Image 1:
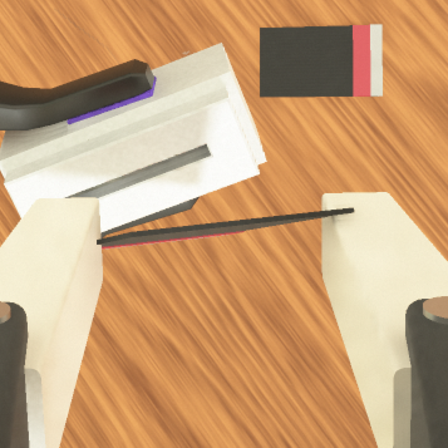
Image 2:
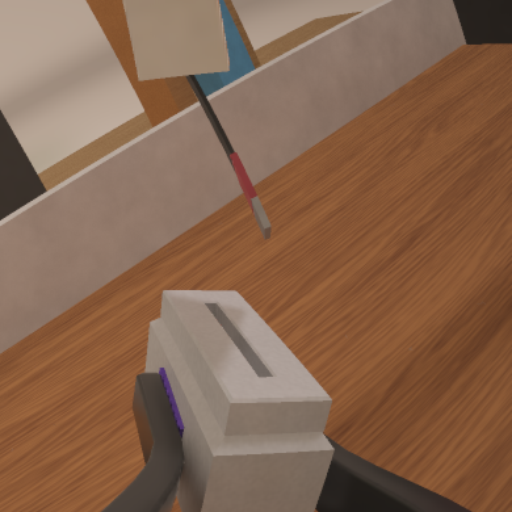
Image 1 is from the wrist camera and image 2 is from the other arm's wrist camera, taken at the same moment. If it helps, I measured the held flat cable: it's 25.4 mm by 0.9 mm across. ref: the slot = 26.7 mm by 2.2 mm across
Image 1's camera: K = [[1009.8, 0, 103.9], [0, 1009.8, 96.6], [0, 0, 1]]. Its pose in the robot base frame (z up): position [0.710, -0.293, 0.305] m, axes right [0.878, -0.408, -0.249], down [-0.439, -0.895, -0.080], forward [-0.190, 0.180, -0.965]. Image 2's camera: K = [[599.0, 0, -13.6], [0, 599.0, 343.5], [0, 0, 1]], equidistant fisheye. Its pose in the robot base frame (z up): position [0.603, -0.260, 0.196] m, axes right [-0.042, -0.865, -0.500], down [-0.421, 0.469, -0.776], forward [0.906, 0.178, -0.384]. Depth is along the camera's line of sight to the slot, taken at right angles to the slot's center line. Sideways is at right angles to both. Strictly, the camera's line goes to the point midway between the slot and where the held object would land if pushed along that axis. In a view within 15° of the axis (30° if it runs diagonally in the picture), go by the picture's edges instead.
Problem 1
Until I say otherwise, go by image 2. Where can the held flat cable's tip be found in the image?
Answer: (267, 234)
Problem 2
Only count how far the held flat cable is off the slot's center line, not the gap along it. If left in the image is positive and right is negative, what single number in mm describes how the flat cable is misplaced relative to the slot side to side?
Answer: -2.7 mm
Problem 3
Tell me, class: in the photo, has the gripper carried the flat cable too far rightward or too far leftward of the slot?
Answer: It has carried it too far rightward.
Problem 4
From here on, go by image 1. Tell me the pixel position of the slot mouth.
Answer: (131, 179)
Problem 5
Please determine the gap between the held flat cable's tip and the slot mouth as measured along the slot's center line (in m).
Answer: 0.0154
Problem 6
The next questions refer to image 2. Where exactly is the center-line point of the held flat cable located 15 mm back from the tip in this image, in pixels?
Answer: (223, 139)
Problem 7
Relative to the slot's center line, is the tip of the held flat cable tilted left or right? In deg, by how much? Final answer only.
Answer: 31 degrees right
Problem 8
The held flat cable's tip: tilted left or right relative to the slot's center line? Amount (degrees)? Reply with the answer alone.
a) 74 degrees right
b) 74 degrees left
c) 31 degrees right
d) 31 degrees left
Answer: c
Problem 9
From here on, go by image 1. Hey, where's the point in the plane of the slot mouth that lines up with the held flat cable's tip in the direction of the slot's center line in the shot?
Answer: (137, 195)
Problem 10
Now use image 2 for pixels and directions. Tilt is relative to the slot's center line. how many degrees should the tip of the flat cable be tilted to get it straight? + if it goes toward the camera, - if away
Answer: -17°
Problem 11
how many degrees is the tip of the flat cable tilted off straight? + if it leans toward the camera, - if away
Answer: +17°
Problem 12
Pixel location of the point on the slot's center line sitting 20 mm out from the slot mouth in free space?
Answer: (252, 201)
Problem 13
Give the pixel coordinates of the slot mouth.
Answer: (235, 334)
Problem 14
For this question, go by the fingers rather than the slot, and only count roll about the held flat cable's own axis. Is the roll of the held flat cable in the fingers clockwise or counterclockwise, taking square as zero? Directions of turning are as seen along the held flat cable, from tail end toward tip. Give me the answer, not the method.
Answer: counterclockwise
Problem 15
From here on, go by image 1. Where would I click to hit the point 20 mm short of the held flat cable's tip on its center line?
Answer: (180, 234)
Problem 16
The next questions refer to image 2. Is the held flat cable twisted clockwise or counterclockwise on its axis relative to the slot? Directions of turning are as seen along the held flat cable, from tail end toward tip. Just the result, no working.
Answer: clockwise
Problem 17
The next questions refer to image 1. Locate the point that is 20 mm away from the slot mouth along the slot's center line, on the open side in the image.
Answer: (131, 241)
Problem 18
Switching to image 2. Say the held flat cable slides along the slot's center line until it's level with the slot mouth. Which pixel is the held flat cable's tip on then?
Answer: (253, 334)
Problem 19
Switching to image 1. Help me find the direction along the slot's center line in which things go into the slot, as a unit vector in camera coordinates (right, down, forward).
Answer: [0.02, -0.36, 0.93]
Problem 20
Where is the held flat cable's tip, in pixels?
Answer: (138, 242)
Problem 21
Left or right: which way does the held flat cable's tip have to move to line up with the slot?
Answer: left
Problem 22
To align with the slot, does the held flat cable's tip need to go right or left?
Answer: left
